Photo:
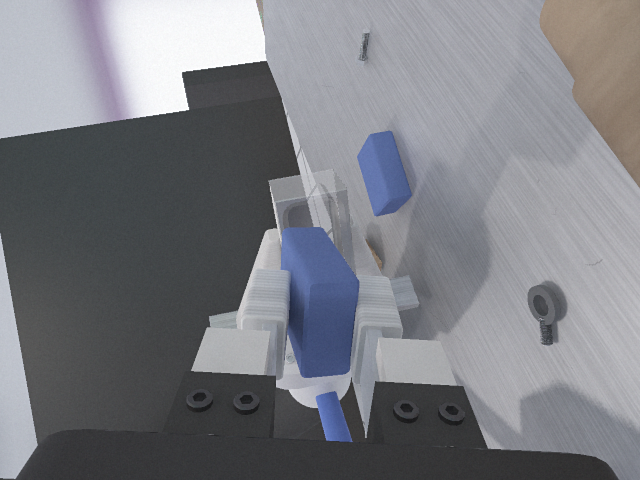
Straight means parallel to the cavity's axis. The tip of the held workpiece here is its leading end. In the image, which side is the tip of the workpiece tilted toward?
Left
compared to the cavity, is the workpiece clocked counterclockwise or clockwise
clockwise
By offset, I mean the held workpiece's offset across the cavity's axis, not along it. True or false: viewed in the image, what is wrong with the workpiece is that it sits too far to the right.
False
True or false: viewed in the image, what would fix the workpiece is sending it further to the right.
True
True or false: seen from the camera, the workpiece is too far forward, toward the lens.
False
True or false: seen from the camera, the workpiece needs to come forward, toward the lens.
True
